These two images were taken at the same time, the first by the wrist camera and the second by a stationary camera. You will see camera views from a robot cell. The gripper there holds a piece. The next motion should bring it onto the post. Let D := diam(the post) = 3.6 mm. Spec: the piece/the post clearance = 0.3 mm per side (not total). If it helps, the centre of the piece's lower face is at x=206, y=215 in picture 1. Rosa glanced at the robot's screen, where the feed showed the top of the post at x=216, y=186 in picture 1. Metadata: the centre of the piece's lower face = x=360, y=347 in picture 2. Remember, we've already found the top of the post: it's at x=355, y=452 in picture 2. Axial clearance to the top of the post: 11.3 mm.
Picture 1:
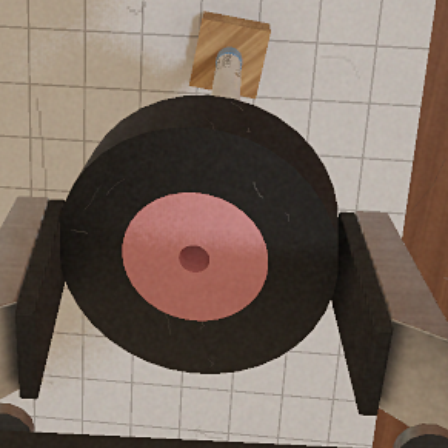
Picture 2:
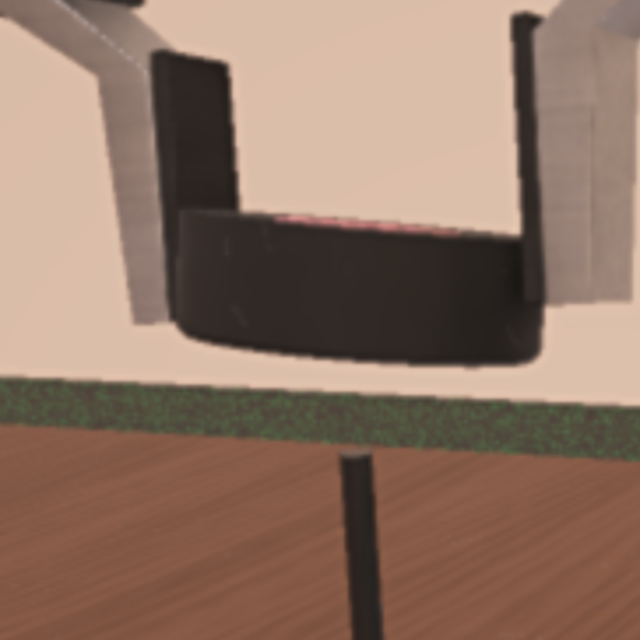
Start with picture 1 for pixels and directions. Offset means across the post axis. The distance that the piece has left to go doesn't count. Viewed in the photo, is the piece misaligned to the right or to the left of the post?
Left

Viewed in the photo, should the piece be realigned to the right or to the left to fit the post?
Right

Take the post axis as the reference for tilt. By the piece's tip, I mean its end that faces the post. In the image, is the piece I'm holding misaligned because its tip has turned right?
Yes

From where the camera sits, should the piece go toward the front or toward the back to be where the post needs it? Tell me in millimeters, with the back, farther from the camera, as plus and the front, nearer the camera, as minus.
-0.7 mm

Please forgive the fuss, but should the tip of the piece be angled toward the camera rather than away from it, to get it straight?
No

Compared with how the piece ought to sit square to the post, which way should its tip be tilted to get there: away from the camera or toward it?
Away from the camera

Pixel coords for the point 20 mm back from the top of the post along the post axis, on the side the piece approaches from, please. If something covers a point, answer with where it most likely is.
x=211, y=235

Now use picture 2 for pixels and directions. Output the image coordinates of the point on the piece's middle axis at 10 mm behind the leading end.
x=366, y=251

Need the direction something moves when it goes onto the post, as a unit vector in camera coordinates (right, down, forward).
[0.03, 0.95, 0.30]

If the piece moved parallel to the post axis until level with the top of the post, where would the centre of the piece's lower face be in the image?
x=367, y=451

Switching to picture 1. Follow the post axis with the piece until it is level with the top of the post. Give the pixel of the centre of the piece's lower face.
x=209, y=189
